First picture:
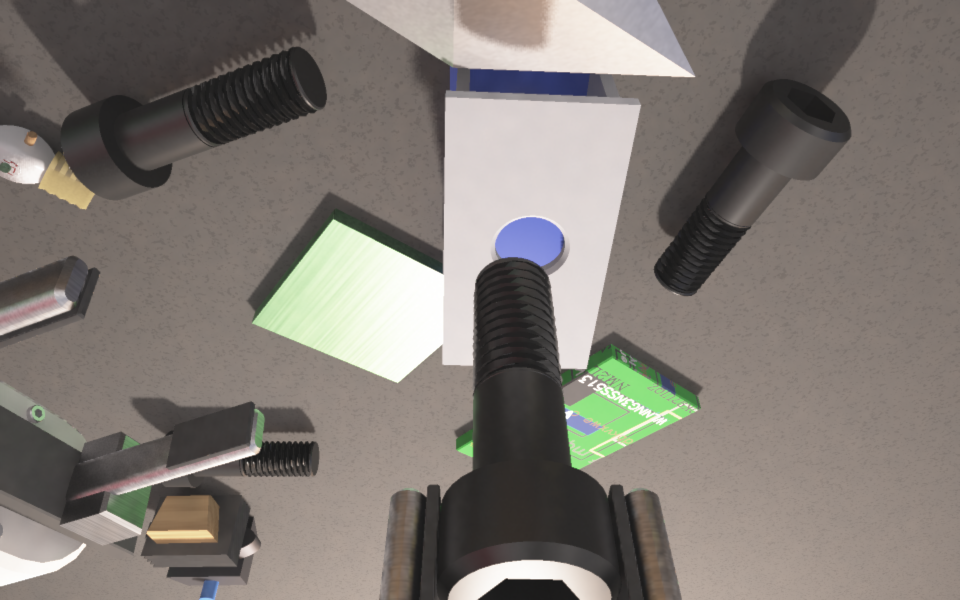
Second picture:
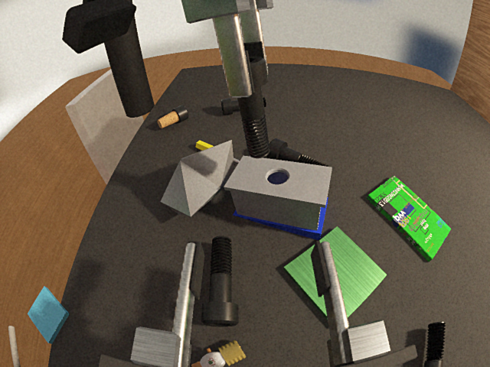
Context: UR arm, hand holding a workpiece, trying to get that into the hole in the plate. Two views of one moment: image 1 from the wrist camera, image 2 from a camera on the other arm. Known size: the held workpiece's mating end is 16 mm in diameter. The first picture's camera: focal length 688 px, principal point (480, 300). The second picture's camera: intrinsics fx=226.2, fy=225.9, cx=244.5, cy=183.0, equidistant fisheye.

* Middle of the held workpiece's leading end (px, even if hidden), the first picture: (512, 285)
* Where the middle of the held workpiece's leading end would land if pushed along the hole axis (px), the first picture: (508, 213)
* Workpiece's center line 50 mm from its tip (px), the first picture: (523, 496)
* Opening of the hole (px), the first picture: (530, 248)
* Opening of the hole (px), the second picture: (277, 175)
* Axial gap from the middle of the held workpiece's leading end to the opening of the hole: 26.7 mm
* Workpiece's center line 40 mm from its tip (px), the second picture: (250, 101)
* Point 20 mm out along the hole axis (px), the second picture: (275, 156)
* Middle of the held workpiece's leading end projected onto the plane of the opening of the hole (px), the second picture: (263, 179)
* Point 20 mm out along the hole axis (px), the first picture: (535, 302)

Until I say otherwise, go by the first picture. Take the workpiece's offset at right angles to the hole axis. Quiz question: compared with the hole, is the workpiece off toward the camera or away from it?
Toward it

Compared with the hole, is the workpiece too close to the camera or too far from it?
Too close
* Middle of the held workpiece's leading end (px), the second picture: (259, 152)
